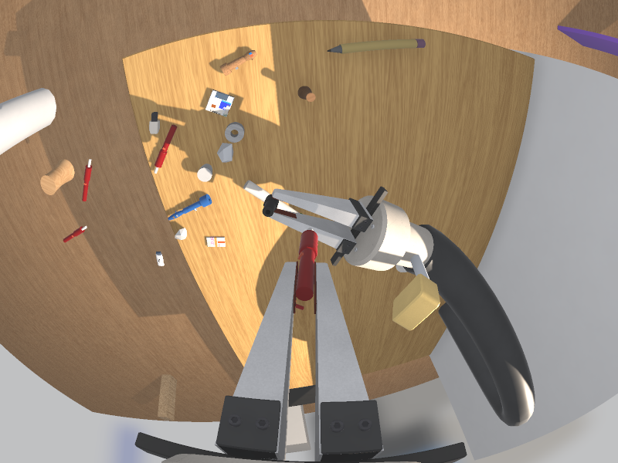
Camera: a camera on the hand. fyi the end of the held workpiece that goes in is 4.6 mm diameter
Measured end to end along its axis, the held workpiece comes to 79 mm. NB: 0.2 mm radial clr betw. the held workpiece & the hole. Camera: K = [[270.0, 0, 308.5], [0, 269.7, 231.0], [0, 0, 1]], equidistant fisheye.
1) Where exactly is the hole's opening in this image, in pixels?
(267, 212)
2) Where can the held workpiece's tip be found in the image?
(310, 230)
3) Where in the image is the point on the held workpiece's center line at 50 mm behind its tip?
(306, 264)
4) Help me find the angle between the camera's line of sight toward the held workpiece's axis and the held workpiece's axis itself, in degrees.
24°
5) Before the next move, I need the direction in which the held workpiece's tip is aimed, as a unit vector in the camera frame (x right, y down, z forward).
[0.04, -0.40, 0.92]
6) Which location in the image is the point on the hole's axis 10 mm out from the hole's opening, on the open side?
(265, 217)
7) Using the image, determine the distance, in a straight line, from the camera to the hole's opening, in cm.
24.3 cm
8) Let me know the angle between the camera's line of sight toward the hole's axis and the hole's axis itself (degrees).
30°
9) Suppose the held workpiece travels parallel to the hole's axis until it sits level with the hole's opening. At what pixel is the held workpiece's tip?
(311, 207)
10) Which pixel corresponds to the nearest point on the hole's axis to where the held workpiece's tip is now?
(259, 235)
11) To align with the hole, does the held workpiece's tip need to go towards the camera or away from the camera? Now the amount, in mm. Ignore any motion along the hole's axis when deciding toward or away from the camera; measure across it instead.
Away, 15 mm
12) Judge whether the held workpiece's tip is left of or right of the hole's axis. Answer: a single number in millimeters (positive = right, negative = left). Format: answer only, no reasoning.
+37
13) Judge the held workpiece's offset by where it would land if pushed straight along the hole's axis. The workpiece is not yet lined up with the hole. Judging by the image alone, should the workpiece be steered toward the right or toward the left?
Toward the left
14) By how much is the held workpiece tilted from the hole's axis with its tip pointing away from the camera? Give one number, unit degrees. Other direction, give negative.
+8
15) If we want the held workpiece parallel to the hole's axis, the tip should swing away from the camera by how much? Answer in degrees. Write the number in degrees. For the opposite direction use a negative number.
-8
